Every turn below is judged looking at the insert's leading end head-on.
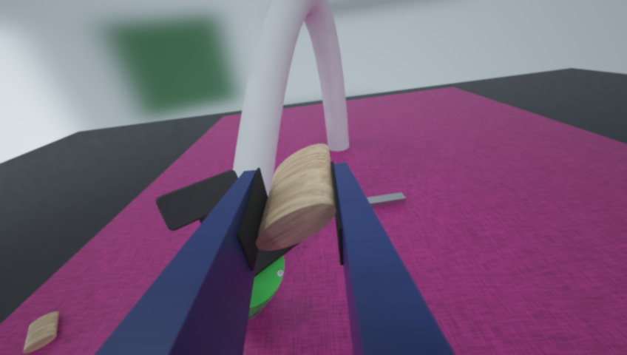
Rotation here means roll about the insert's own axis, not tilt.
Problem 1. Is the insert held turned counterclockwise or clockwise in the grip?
Clockwise
